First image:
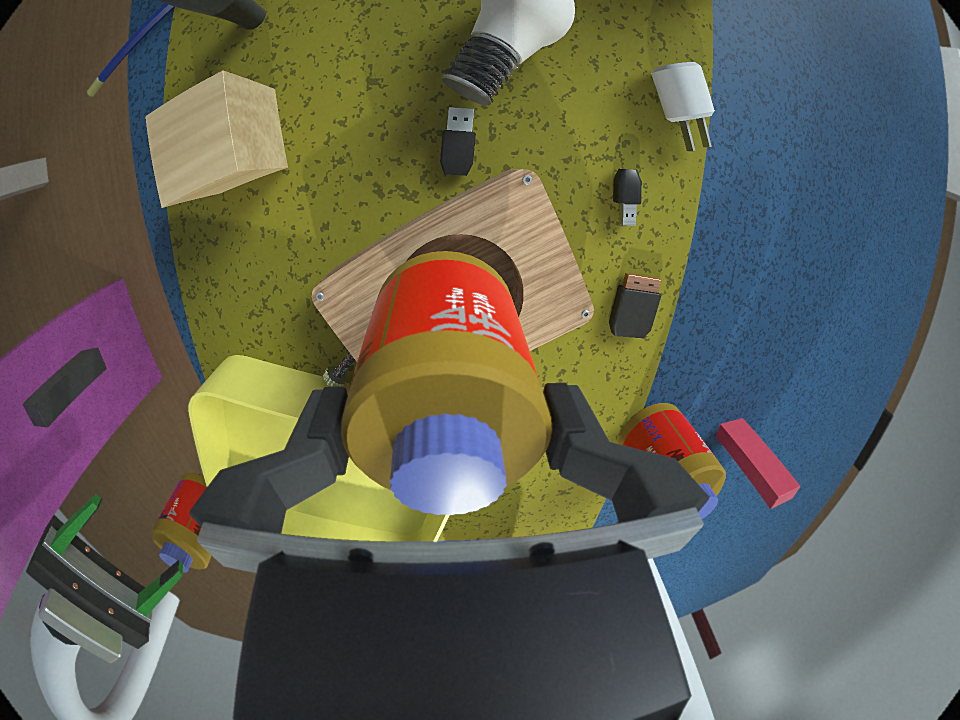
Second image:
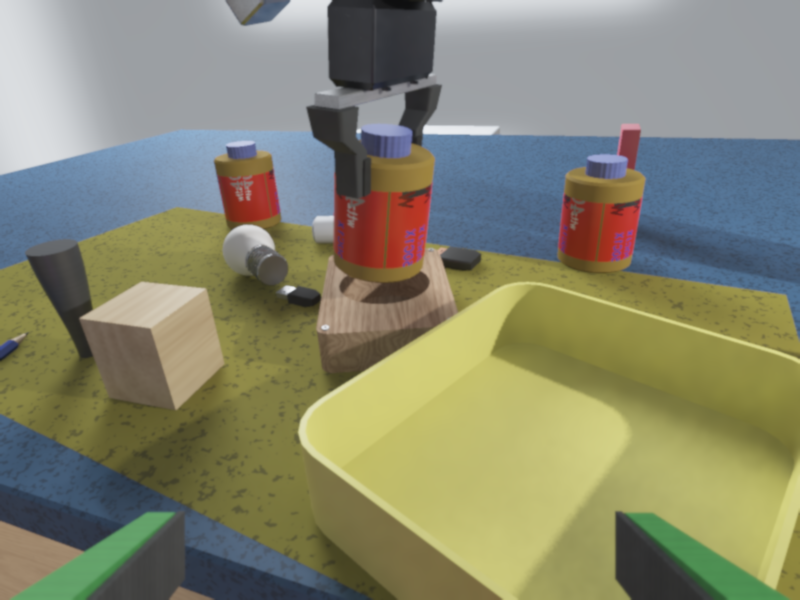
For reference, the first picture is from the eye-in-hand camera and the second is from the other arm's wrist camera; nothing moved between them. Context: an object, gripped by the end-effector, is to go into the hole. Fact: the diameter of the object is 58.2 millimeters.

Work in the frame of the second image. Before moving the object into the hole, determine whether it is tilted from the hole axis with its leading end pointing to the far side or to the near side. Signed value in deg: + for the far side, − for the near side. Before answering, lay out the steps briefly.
If it were straight, the object would be seen about 67° from end-on
It's seen about 63° from end-on
Its back end leans 67 - 63 = 4° to the near side, so its leading end points to the far side
=> 4

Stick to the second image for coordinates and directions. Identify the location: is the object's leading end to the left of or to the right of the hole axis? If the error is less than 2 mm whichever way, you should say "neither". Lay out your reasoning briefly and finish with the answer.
Leading end at [378, 262], hole at [384, 282]
Gap along the axis ≈ 17.8 mm
Pushed straight in, it lands at [380, 287]
Its miss has a component of 4.7 px left
Scale that way ≈ 1.49 px/mm
Offset = 4.7 / 1.49 = 3.2 mm
=> Left

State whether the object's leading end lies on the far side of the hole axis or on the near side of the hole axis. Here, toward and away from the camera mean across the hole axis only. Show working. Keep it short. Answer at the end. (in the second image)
The second image: leading end at [378, 262], hole at [384, 282]
The first image: leading end at [444, 313], hole at [459, 298]
Let g be the gap along the axis, d the offset away from the second image's camera, and s the offset to the right in the second image
s ≈ -3.2 mm
In the second image it looks 13.3 mm out along the axis: 0.9 g + 0.43 d = 13.3
In the first image it looks -7.1 mm across the axis (right is positive): 0.92 d + 0.38 s = -7.1
Solving: g = 17.8 mm, d = -6.4 mm
=> Near side

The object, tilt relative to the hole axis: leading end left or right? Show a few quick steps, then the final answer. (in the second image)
Leading end at [378, 262]
50 mm back along its center line: [382, 188]
If it were straight, that would be at [373, 186]
The difference has a component of 9.7 px right
At about 1.66 px/mm, that's 9.7 / 1.66 = 5.8 mm
Its back end leans asin(5.8 / 50) = 7° that way, so its leading end points left
=> Left
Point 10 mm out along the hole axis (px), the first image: [460, 306]
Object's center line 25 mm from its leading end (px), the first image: [444, 348]
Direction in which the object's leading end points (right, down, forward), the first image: [-0.09, -0.61, 0.79]
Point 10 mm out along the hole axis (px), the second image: [383, 269]
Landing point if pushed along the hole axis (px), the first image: [444, 299]
